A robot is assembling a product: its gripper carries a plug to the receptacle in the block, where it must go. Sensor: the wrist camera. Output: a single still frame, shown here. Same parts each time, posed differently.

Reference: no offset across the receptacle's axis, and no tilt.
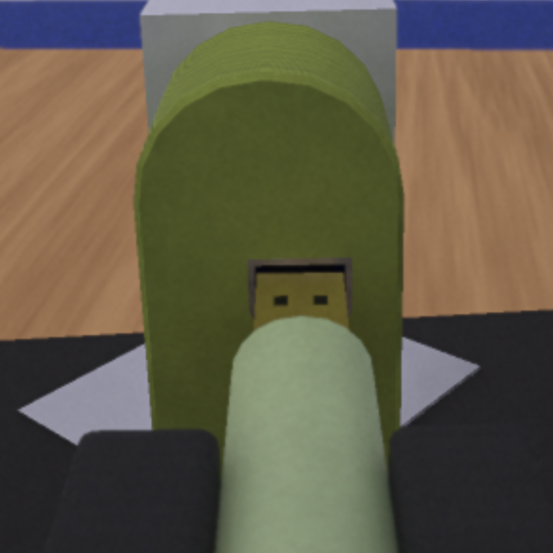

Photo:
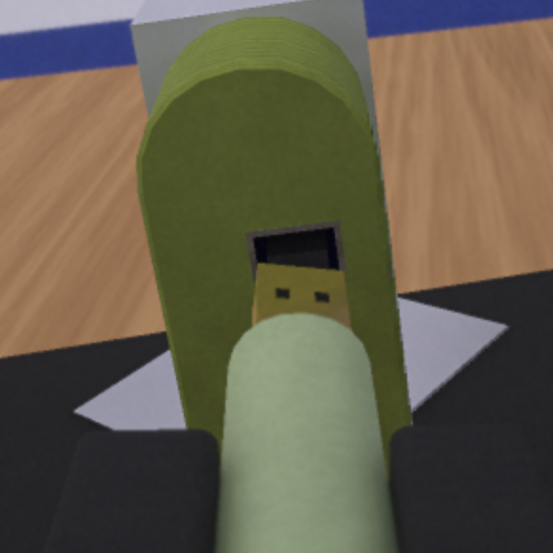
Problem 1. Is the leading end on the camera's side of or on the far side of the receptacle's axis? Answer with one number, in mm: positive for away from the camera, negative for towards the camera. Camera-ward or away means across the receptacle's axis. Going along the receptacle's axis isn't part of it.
-2.1
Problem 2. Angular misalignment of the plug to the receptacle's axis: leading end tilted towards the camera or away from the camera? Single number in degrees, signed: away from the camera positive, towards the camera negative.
-2
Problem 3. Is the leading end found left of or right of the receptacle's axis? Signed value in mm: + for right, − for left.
-0.2
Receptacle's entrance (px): [298, 266]
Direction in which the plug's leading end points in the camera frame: [0.00, -0.39, 0.92]

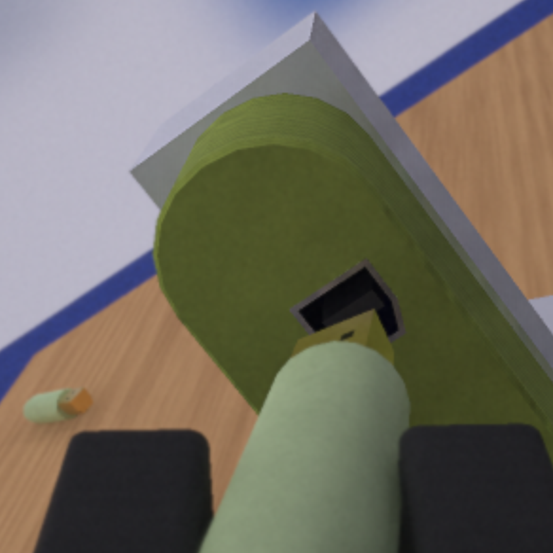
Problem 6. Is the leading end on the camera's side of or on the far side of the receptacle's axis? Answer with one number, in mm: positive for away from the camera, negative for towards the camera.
0.1
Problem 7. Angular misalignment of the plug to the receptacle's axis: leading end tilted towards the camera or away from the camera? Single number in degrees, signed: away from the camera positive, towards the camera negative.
7
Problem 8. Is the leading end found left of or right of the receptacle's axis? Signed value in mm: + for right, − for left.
-0.2
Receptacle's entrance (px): [353, 317]
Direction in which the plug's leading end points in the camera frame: [0.16, -0.18, 0.97]
